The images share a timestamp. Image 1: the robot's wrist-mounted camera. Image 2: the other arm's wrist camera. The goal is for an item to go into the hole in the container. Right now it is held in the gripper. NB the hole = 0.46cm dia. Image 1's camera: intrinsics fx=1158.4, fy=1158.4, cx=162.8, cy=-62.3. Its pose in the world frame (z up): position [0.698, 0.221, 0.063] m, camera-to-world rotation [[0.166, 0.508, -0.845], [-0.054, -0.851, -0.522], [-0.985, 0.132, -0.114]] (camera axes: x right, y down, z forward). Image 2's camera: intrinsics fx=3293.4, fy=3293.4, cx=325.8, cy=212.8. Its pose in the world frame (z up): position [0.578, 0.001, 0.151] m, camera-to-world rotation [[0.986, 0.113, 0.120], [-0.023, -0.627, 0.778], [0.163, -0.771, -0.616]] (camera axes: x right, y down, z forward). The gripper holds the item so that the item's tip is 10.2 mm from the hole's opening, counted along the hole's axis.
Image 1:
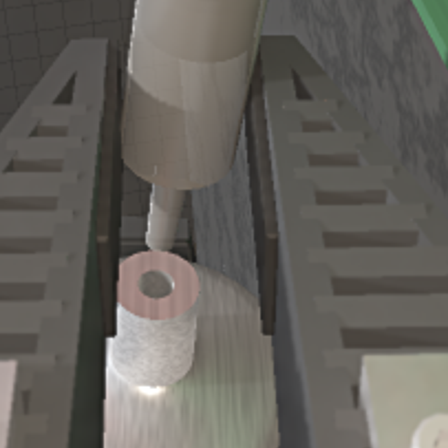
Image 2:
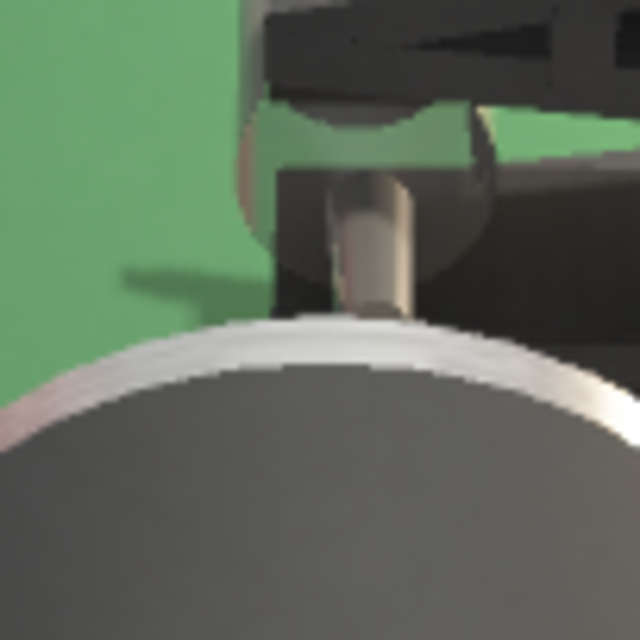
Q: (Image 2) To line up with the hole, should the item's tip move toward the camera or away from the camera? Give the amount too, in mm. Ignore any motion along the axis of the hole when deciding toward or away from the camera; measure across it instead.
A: Toward, 0.1 mm
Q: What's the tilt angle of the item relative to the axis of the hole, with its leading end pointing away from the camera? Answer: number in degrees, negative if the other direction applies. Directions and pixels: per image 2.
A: -4
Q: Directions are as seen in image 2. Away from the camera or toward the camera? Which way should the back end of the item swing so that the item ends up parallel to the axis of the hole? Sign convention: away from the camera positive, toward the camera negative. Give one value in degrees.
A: -4
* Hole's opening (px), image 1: [156, 284]
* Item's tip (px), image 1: [160, 241]
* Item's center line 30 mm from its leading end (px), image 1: [194, 43]
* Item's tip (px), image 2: [374, 331]
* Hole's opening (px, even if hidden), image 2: [326, 463]
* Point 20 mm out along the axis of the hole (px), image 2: [326, 214]
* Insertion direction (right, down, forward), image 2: [0.00, 0.55, -0.84]
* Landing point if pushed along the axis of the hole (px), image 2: [377, 465]
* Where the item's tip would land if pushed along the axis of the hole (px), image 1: [156, 298]
